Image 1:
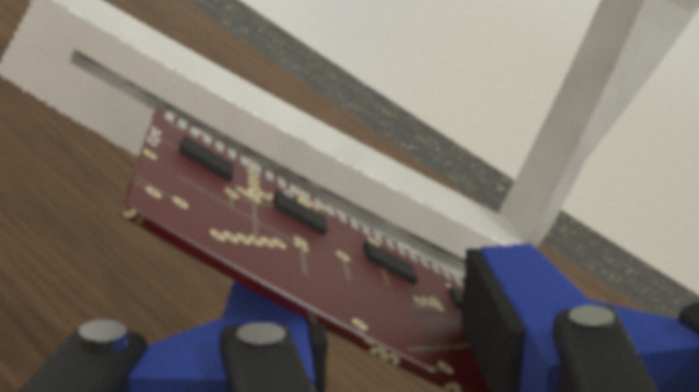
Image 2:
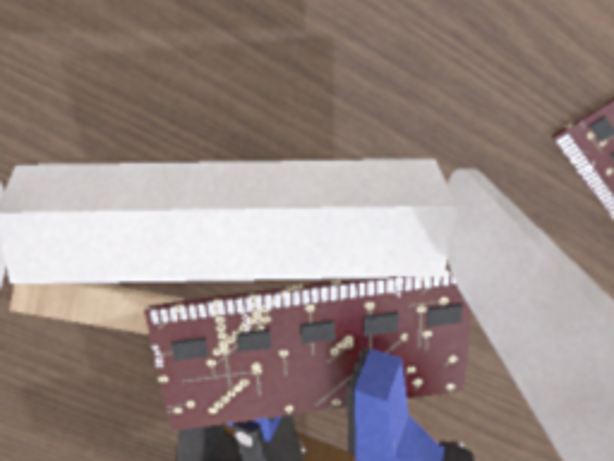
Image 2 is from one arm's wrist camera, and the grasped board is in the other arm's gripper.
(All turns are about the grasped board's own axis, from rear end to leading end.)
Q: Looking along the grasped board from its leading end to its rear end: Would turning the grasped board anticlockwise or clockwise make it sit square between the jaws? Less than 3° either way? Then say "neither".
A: clockwise
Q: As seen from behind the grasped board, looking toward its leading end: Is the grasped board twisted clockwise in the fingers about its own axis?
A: yes
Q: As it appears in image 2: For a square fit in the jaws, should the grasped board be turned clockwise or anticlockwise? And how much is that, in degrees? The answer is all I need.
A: clockwise, 32.0°
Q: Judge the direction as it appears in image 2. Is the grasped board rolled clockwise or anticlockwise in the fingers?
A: anticlockwise
